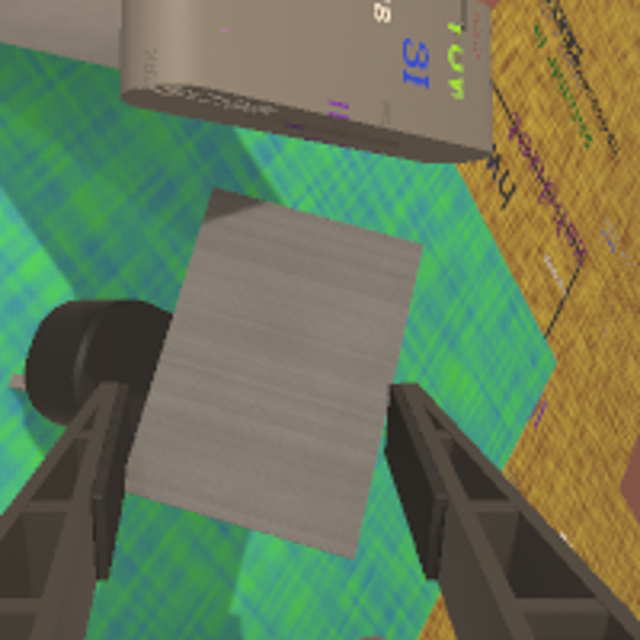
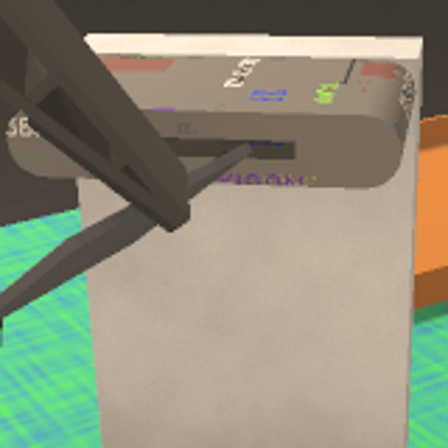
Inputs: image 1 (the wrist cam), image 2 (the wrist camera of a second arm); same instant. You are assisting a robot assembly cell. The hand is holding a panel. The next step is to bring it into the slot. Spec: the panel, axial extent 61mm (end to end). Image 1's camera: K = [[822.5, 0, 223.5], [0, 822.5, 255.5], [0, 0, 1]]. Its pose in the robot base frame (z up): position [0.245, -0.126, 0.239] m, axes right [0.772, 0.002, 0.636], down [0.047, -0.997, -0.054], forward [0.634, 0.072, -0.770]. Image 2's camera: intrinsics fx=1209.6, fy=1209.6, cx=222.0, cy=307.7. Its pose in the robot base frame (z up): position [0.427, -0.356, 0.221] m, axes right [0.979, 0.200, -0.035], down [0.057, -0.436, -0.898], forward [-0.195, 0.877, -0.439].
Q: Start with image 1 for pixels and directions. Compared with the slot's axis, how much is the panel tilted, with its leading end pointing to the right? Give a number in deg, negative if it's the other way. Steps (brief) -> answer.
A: Leading end at [316, 217]
50 mm back along its center line: [251, 462]
If it were straight, that would be at [318, 468]
The difference has a component of 63.1 px to the left
At about 5.26 px/mm, that's 63.1 / 5.26 = 12.0 mm
Its rear end leans asin(12.0 / 50) = 14° that way, so its leading end points to the right
=> 14
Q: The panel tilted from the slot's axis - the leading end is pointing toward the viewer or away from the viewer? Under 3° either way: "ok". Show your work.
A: If it were straight, the panel would be seen about 83° from end-on
It's seen about 68° from end-on
Its rear end leans 83 - 68 = 15° toward the viewer, so its leading end points away from the viewer
=> away
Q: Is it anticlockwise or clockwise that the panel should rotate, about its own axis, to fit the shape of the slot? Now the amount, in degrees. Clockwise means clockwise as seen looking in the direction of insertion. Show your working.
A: Across its leading end, its midline runs from [213, 188] to [422, 246]
Matched to the slot, that would run from [240, 167] to [382, 259]
So it's rolled about 39° anticlockwise
=> clockwise, 39°
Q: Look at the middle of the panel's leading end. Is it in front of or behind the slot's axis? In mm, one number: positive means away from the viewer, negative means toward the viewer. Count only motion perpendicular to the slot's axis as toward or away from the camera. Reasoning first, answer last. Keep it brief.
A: Image 1: leading end at [316, 217], slot at [335, 132]
Image 2: leading end at [188, 194], slot at [199, 147]
Let g be the gap along the axis, d the offset away from image 1's camera, and s the offset to the right in image 1
s ≈ -3.7 mm
In image 1 it looks 16.8 mm out along the axis: 0.98 g + 0.22 d = 16.8
In image 2 it looks 3.8 mm across the axis (right is positive): 0.99 d + 0.15 s = 3.8
Solving: g = 16.2 mm, d = 4.4 mm
=> 4.4
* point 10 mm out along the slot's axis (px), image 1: [335, 182]
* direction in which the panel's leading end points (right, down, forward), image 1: [0.27, -0.91, 0.30]
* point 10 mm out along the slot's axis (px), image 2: [190, 161]
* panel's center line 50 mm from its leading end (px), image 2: [45, 274]
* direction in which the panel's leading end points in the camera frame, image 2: [0.54, -0.38, 0.75]
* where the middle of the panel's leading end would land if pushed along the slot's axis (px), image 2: [203, 170]
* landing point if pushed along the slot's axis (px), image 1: [316, 137]
